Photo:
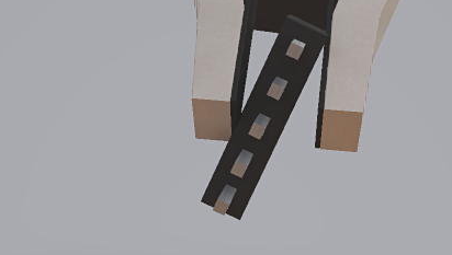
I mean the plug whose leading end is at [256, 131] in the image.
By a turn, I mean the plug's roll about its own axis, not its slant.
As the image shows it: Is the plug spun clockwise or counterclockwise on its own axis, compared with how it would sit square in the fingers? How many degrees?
Clockwise, 21°

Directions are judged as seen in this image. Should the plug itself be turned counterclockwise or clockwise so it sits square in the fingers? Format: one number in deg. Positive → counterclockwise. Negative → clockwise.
+21
